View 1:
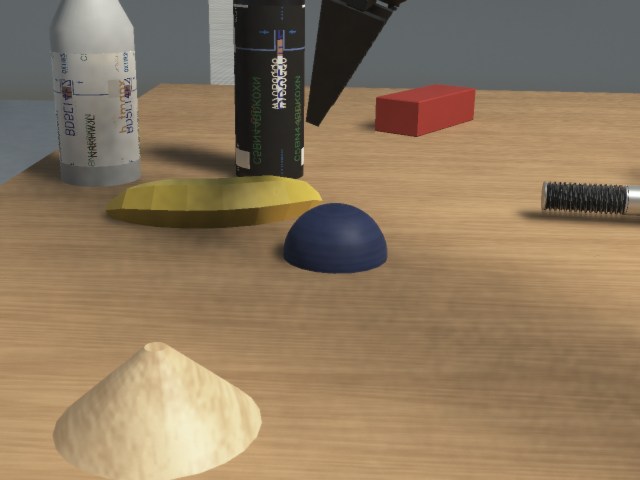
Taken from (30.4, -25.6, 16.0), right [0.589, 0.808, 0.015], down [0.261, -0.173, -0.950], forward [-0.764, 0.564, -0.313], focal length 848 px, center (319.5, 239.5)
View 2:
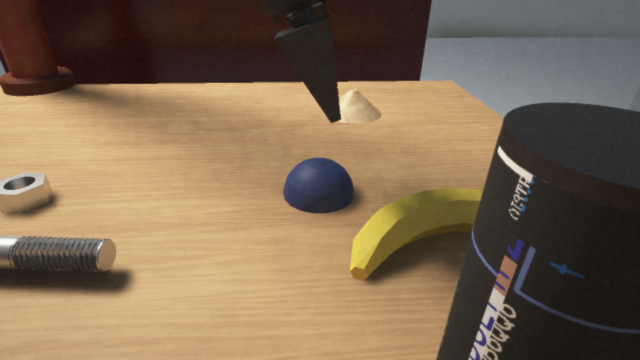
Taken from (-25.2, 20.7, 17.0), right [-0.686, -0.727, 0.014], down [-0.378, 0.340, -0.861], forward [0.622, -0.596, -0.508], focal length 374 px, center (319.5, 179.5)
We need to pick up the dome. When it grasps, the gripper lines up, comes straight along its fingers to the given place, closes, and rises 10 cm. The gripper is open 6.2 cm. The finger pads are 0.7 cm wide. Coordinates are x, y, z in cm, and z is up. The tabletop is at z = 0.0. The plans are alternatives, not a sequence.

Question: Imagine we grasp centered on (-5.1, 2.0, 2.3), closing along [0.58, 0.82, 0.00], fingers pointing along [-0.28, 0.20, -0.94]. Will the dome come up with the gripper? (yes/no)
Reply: no

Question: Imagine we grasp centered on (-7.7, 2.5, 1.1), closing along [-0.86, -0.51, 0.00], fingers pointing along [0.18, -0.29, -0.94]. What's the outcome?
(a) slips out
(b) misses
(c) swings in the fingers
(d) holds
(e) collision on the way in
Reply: e

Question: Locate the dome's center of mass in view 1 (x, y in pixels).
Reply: (335, 236)
